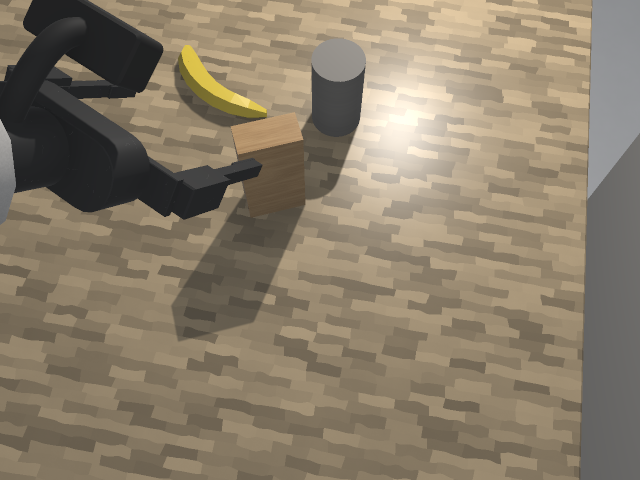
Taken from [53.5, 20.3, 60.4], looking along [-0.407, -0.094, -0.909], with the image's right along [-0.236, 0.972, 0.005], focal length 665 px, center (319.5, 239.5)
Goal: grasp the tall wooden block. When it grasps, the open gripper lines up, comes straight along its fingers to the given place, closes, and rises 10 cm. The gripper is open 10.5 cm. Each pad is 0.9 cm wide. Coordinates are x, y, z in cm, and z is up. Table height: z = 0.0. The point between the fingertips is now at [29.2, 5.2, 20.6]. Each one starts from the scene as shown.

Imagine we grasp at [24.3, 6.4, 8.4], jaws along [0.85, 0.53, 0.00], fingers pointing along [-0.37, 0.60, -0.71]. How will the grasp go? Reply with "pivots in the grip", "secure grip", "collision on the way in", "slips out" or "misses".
secure grip

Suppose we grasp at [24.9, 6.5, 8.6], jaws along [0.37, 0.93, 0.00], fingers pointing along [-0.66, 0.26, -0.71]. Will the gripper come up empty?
Yes.

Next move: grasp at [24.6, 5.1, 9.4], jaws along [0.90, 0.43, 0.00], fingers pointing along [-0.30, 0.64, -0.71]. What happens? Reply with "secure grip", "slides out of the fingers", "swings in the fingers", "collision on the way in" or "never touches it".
never touches it

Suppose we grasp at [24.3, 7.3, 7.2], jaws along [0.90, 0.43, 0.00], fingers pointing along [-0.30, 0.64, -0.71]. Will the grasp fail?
No

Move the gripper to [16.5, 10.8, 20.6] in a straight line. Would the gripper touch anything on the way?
No.

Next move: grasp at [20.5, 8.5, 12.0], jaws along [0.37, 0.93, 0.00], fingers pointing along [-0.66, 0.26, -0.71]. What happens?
It slips out of the fingers as they lift.

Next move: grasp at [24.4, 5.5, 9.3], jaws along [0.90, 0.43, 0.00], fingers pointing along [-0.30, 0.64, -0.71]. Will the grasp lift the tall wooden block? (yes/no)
no

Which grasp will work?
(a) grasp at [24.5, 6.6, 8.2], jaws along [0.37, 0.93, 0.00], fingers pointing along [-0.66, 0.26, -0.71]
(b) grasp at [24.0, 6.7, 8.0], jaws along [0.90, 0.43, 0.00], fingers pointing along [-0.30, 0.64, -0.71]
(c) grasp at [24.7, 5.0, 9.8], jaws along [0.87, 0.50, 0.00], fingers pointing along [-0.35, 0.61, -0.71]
(b)

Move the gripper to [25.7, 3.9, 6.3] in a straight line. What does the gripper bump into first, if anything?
Nothing
